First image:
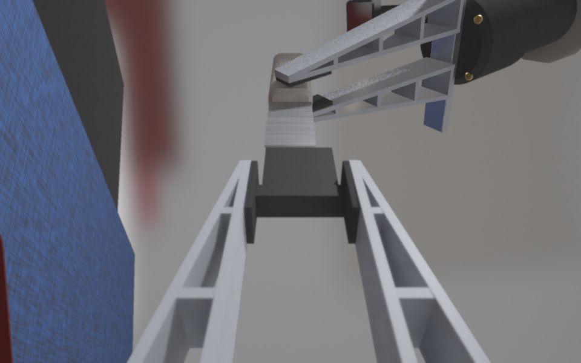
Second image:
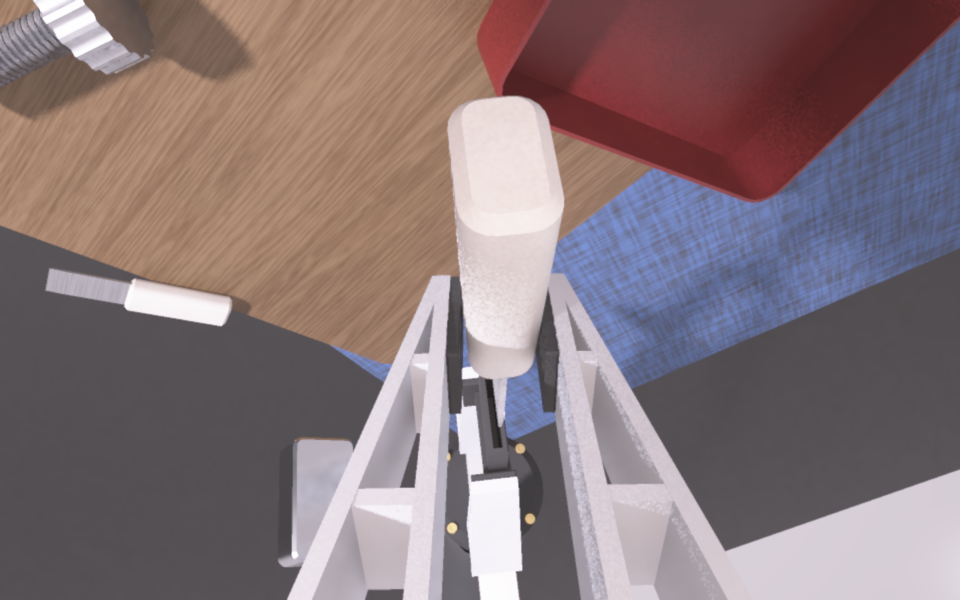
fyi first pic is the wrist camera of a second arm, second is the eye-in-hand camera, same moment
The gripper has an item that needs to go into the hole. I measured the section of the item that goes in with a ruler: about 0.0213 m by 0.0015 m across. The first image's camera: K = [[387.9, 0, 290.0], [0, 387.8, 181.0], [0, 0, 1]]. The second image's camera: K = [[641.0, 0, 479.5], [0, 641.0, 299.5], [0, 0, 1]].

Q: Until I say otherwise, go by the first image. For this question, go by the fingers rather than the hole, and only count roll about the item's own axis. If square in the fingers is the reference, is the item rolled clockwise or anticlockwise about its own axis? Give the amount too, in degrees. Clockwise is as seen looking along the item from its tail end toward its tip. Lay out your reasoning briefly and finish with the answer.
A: Across its tip, its midline runs from (264, 146) to (315, 146)
Square in the fingers, that would run from (264, 148) to (315, 144)
So it's rolled about 6° anticlockwise
So: 6° anticlockwise
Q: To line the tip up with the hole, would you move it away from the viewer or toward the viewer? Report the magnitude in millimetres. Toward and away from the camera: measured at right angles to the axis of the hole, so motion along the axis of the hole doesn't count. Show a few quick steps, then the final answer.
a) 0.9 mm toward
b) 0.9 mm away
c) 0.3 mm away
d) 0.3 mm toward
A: The first image: tip at (289, 146), hole at (298, 153)
The second image: tip at (495, 390), hole at (493, 409)
Let g be the gap along the axis, d the offset away from the first image's camera, and s the offset to the right in the first image
s ≈ -3.5 mm
In the first image it looks 3.0 mm out along the axis: 0.5 g - 0.86 d - 0.02 s = 3.0
In the second image it looks 0.4 mm across the axis (right is positive): 0.99 d + 0.14 s = 0.4
Solving: g = 7.4 mm, d = 0.9 mm
So: a
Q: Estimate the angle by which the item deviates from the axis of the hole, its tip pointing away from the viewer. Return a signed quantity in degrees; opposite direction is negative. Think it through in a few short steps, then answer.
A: Tip at (289, 146)
50 mm back along its center line: (290, 98)
If it were straight, that would be at (290, 99)
The difference has a component of 0.3 px toward the viewer
At about 1.83 px/mm, that's 0.3 / 1.83 = 0.2 mm
Its tail end leans asin(0.2 / 50) = 0° that way
So: 0
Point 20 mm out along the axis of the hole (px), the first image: (297, 130)
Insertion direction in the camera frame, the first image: [0.00, 0.56, -0.83]
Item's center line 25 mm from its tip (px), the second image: (496, 361)
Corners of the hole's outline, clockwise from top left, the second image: (484, 373), (493, 372), (502, 447), (493, 448)
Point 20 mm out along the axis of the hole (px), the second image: (494, 389)
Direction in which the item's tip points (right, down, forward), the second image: [0.01, 0.42, 0.91]
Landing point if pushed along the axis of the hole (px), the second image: (495, 397)
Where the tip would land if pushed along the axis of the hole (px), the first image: (289, 155)
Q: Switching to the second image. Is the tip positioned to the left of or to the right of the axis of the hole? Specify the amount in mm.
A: 0.4 mm right
